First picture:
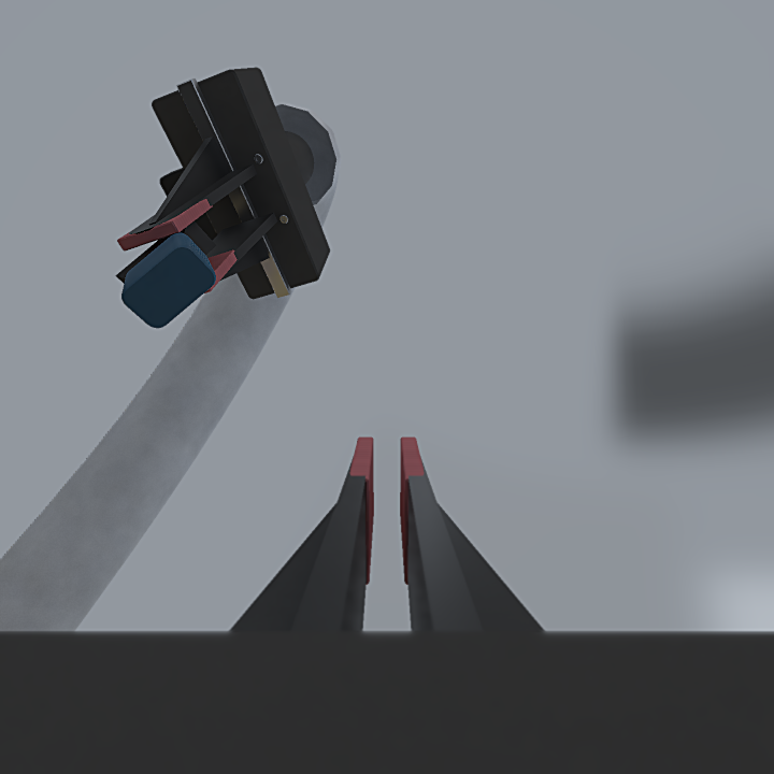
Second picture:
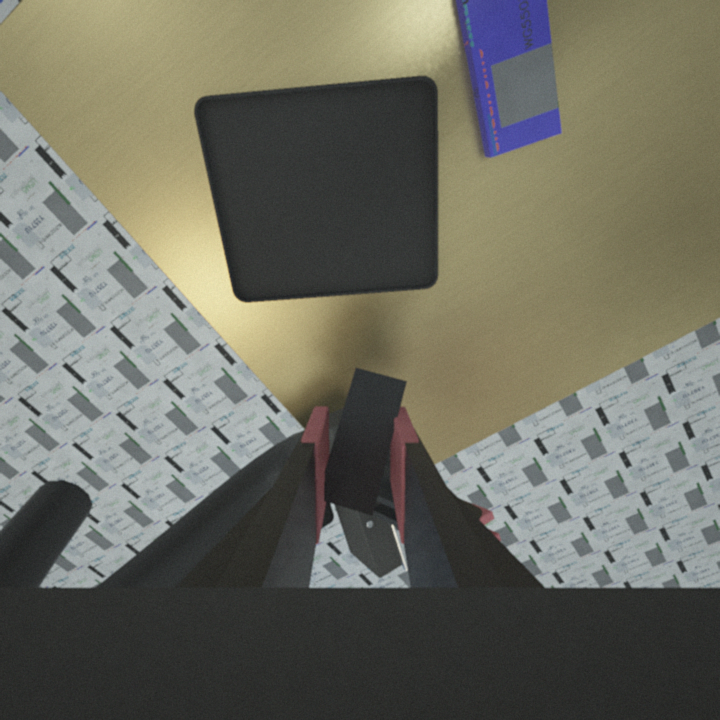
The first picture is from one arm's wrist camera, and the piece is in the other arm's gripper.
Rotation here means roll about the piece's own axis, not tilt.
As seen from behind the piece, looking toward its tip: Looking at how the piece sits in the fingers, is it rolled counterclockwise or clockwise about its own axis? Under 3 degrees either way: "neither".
clockwise

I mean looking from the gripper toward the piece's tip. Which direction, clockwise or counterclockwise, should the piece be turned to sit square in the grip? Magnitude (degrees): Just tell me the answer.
counterclockwise, 16 degrees

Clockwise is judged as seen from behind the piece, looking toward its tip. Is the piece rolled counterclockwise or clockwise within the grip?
clockwise

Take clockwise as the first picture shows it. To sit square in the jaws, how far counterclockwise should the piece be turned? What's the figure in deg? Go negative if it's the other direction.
-16
